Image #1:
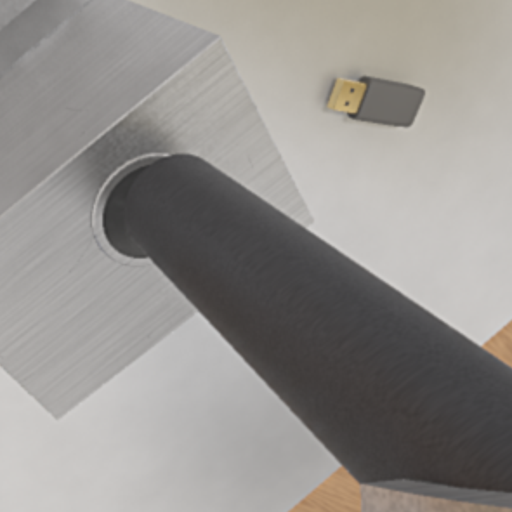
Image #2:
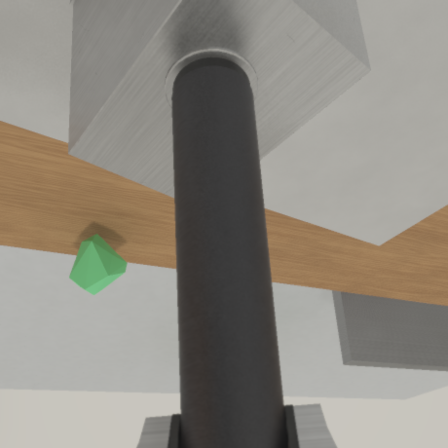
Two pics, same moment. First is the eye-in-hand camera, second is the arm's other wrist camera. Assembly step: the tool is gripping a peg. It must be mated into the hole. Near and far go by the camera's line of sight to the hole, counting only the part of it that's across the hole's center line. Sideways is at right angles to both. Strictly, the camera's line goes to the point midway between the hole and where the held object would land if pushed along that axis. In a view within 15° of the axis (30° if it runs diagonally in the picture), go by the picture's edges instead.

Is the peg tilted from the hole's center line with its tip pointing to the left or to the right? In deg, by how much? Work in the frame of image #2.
1° right
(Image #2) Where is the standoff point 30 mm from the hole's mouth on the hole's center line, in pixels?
(218, 172)
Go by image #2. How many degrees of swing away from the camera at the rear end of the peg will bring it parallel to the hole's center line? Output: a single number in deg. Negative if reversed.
1
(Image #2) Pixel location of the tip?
(212, 101)
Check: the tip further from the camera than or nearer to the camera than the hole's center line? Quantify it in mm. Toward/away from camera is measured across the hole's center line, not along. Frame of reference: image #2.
6 mm nearer
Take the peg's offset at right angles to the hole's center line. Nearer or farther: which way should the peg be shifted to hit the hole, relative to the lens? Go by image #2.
Farther
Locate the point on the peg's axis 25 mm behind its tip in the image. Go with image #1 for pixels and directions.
(226, 251)
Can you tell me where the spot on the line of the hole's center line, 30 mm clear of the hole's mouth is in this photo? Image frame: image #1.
(207, 268)
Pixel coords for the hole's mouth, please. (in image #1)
(149, 212)
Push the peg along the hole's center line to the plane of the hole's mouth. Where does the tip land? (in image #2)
(210, 76)
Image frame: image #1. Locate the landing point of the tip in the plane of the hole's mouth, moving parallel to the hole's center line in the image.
(156, 190)
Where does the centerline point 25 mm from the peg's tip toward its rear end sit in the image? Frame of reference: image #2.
(217, 172)
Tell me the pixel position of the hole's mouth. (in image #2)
(211, 91)
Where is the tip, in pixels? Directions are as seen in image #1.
(173, 205)
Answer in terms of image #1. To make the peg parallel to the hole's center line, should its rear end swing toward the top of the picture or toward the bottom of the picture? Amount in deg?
1° down
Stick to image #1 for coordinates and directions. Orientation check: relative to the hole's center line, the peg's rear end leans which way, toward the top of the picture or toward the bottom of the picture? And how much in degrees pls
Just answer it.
1° up
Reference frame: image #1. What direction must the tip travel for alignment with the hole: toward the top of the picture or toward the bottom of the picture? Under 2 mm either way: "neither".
Down
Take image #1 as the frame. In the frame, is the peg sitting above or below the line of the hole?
Above
